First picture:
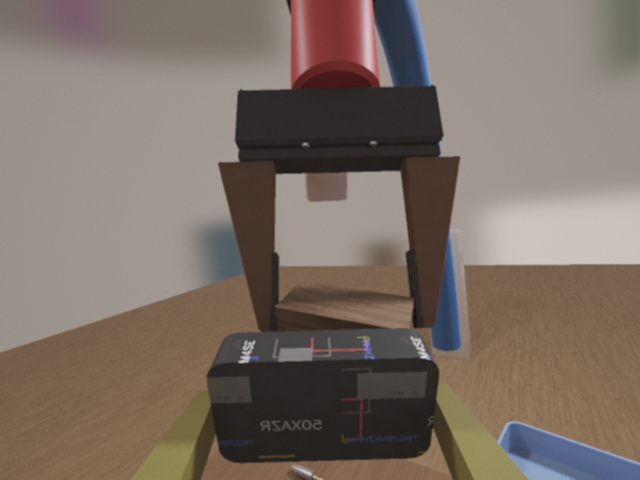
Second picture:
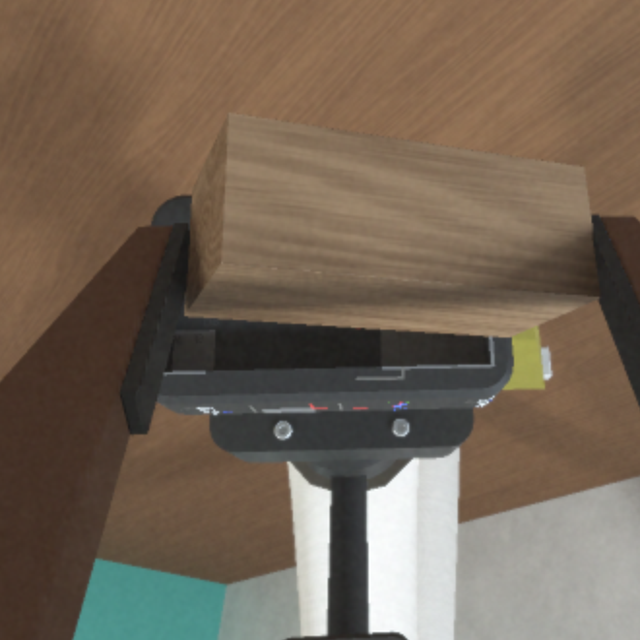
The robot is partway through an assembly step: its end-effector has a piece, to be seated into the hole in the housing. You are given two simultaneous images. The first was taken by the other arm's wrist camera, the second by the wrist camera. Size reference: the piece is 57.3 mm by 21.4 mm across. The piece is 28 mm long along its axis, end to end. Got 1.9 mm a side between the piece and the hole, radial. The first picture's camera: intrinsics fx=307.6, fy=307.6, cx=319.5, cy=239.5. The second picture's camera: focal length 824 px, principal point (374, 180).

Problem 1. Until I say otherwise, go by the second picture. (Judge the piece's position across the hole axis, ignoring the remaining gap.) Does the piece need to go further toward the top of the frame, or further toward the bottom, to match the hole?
Further toward the bottom
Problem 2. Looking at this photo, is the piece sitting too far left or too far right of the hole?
It's sitting too far right.
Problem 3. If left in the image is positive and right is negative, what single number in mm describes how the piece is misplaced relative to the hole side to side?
-6.1 mm
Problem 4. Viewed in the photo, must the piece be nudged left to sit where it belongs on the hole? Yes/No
Yes
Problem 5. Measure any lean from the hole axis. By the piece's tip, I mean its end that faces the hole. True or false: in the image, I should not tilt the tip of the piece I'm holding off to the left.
True
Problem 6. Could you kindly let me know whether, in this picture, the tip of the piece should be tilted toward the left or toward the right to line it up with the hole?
The tip should be tilted toward the right.
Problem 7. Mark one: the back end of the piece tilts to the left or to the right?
right
